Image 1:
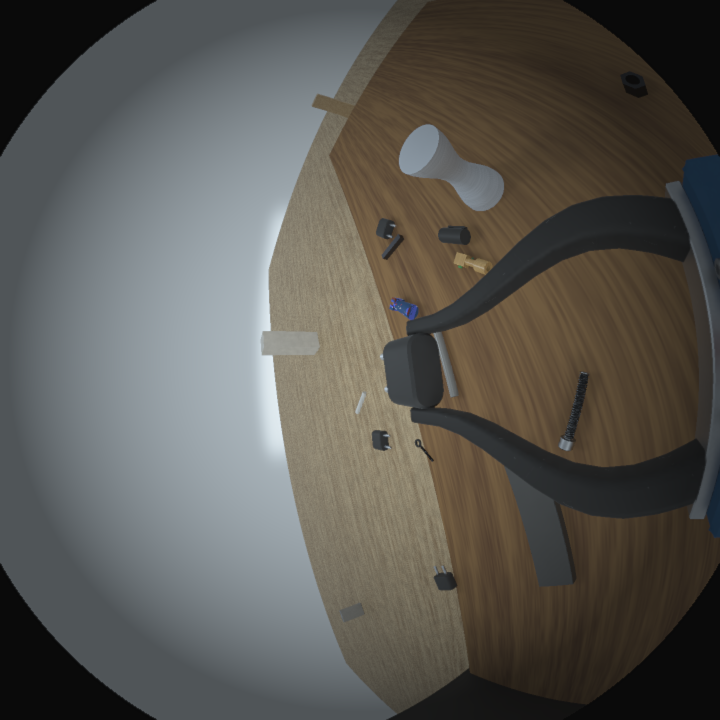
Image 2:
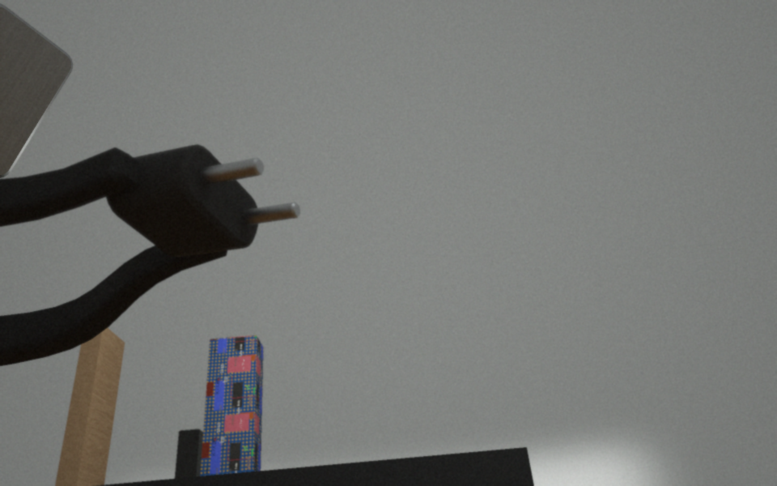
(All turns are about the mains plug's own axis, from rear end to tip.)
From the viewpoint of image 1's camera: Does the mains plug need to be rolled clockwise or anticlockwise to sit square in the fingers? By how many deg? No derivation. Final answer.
5° clockwise
